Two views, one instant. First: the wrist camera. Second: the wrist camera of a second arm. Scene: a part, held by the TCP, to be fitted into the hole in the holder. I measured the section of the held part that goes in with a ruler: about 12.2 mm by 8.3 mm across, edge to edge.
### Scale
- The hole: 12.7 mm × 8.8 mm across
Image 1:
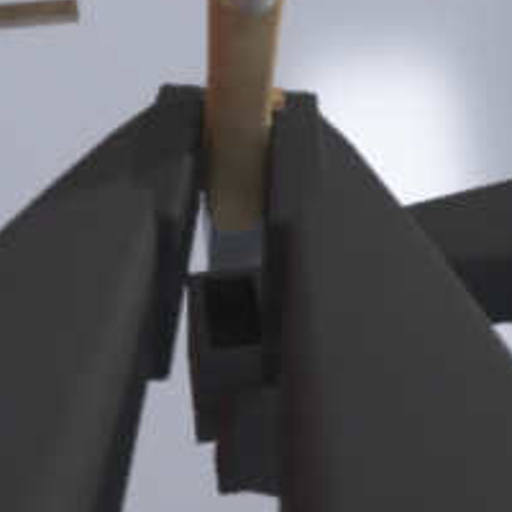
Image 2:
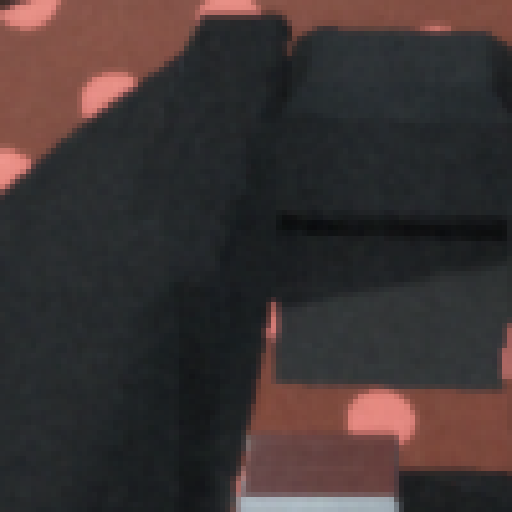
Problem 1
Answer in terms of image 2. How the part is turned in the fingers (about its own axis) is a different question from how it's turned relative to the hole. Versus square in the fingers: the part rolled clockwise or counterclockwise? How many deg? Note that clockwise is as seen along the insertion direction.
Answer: 11° counterclockwise
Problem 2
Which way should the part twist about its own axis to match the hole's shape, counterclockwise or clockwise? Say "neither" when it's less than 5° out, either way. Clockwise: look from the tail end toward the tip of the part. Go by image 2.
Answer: neither
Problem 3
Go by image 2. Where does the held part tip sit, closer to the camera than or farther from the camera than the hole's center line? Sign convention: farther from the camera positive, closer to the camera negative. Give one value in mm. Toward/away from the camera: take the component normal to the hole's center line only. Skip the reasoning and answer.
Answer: 0.5
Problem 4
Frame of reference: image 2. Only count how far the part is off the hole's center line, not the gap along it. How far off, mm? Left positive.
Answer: 5.4 mm
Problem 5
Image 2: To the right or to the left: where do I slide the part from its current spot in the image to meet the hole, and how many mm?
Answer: To the right, 5.4 mm
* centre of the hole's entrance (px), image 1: x=233, y=311
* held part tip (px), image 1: x=229, y=237
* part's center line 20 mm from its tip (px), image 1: x=234, y=150
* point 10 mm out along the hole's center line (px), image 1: x=235, y=270
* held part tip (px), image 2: x=320, y=462
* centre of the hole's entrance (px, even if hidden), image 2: x=392, y=340
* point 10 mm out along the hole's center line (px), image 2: x=389, y=453
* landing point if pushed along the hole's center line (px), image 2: x=323, y=336
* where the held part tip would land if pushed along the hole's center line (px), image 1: x=227, y=282
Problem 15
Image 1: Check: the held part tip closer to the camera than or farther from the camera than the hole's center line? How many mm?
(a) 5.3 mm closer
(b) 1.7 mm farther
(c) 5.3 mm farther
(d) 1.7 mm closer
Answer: c
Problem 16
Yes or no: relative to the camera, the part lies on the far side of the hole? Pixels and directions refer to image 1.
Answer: Yes
